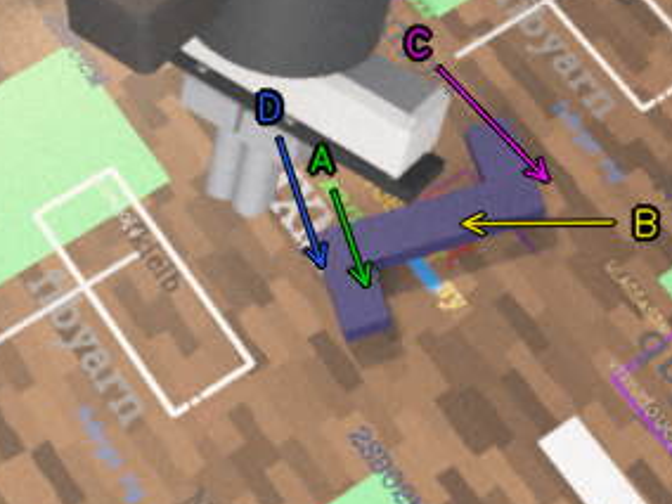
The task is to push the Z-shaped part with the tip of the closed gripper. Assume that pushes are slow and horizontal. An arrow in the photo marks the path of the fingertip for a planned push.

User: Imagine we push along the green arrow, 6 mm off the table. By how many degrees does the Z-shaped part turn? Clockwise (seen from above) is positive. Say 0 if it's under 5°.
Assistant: -32
